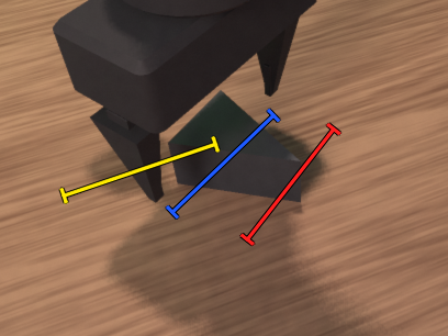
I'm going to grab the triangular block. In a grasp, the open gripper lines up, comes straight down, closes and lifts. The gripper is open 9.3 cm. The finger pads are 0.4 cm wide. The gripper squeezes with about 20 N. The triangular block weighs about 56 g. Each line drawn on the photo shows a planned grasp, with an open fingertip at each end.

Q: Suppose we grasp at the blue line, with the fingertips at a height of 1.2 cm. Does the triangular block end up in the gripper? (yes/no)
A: yes
